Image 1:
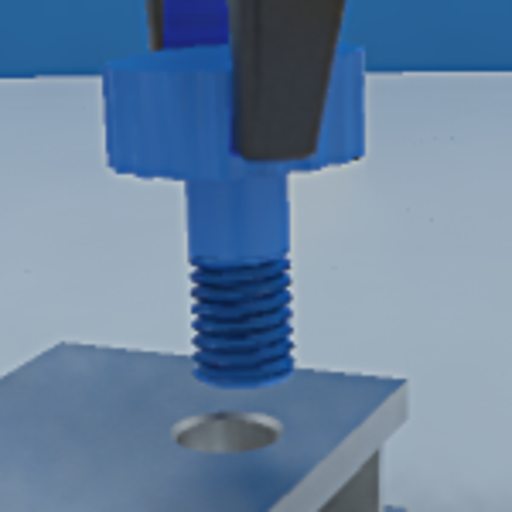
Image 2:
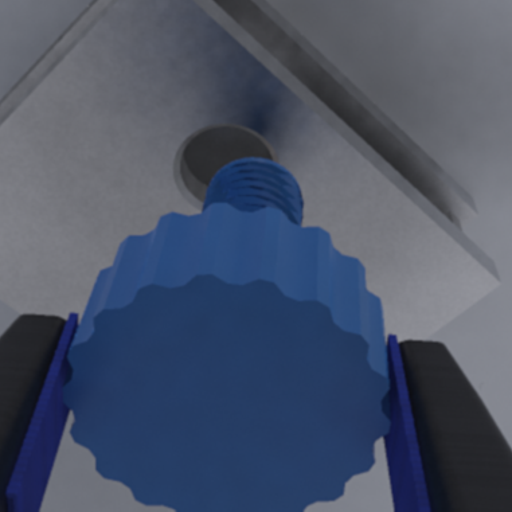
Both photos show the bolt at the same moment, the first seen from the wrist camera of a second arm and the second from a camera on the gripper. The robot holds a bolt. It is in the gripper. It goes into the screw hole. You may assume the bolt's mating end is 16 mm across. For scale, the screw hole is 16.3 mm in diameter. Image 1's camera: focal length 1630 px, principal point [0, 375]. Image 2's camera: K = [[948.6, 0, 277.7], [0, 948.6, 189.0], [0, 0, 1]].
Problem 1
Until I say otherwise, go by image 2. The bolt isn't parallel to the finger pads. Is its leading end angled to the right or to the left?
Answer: Right
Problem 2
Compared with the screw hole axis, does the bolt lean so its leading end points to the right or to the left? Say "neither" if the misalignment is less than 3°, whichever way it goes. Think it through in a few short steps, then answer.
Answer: Leading end at [255, 198]
30 mm back along its center line: [239, 310]
If it were straight, that would be at [248, 312]
The difference has a component of 9.6 px to the left
At about 7.48 px/mm, that's 9.6 / 7.48 = 1.3 mm
Its back end leans asin(1.3 / 30) = 2° that way, so its leading end points to the right
Answer: neither
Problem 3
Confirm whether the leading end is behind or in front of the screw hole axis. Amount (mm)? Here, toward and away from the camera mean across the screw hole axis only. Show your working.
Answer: Image 2: leading end at [255, 198], screw hole at [226, 171]
Image 1: leading end at [244, 375], screw hole at [227, 431]
Let g be the gap along the axis, d the offset away from image 2's camera, and s the offset to the right in image 2
s ≈ 5.1 mm
In image 2 it looks 3.7 mm out along the axis: 0.49 g + 0.87 d - 0.03 s = 3.7
In image 1 it looks 8.6 mm out along the axis: 0.93 g - 0.09 d - 0.35 s = 8.6
Solving: g = 11.0 mm, d = -1.8 mm
Answer: In front, 1.8 mm
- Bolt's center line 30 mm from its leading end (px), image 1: [236, 184]
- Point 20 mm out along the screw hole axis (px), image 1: [222, 312]
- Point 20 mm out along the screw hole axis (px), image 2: [219, 235]
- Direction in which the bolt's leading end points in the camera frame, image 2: [0.05, -0.49, 0.87]
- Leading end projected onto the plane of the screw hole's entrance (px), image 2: [256, 165]
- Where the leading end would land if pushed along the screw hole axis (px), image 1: [246, 441]
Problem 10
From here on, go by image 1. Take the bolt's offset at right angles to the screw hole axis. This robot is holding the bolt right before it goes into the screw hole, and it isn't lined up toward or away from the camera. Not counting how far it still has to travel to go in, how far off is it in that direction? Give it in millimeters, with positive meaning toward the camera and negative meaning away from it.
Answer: +4.5 mm
